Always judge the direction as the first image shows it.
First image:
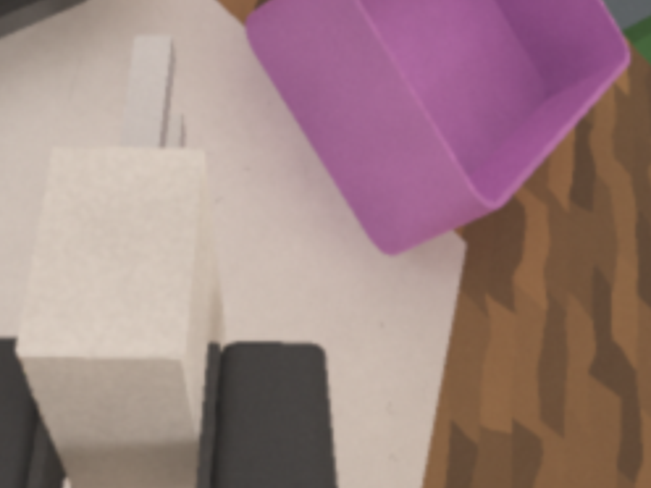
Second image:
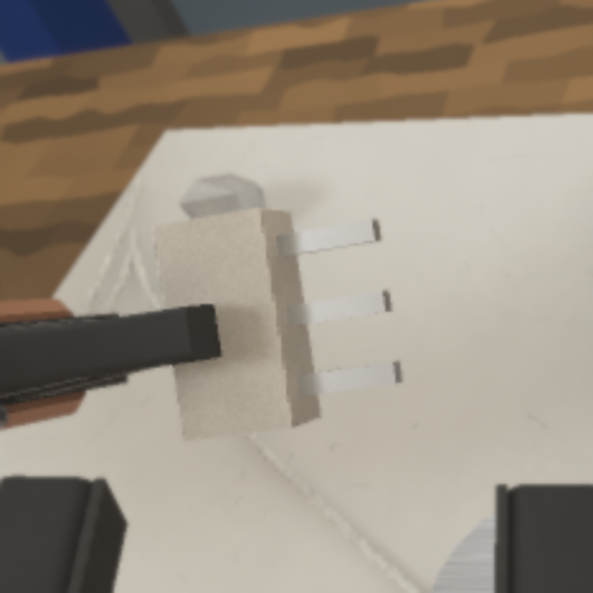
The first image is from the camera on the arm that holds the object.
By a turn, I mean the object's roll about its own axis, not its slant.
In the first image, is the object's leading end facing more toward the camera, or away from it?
Away
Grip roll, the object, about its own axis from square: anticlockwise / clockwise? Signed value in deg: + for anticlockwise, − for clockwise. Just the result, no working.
0
